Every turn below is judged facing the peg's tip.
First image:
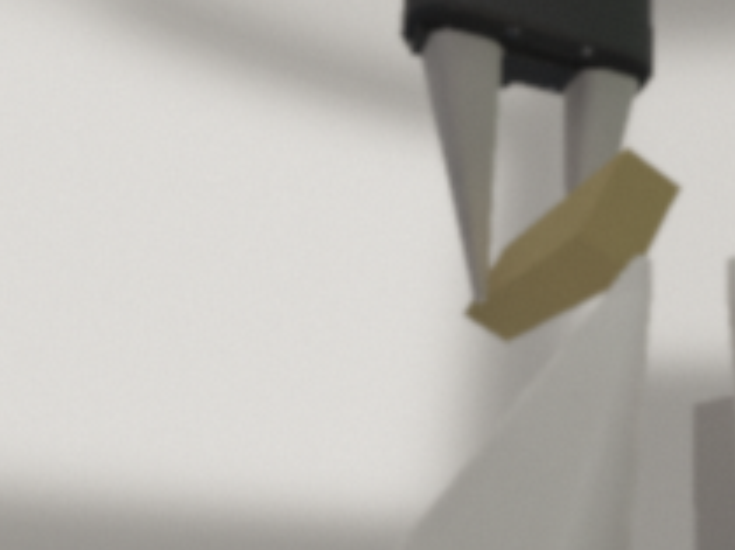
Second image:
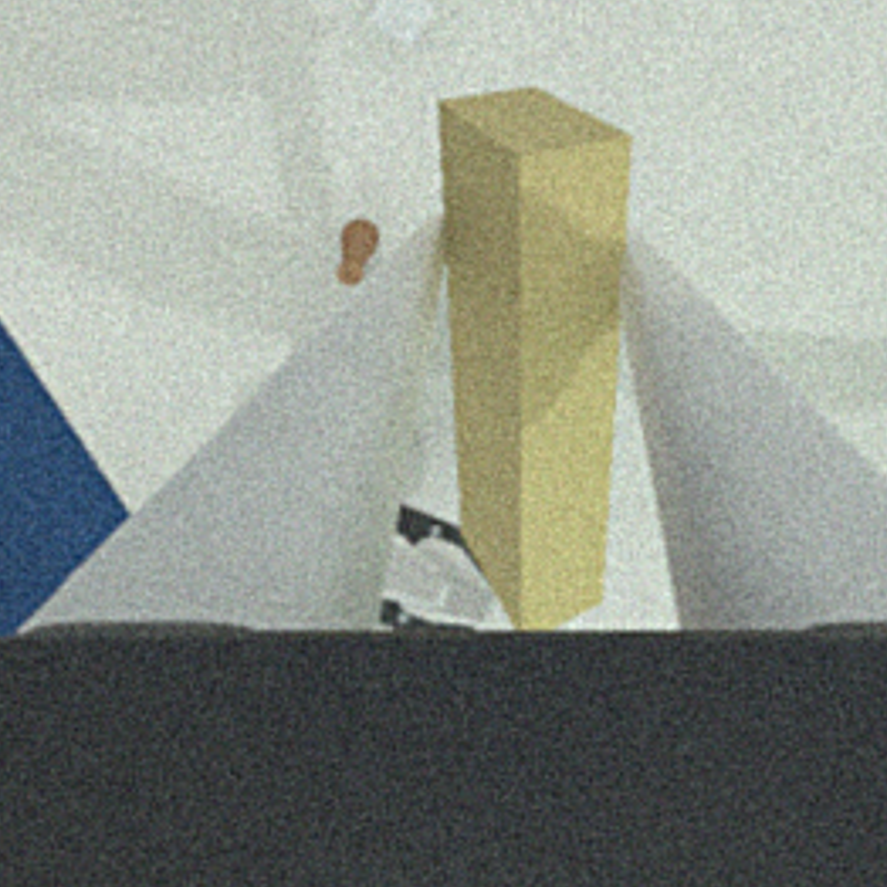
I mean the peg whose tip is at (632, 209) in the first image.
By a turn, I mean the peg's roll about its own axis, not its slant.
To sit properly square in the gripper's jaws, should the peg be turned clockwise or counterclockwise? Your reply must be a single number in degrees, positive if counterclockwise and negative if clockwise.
28
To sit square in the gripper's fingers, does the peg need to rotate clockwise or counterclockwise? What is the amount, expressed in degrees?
Counterclockwise, 28°
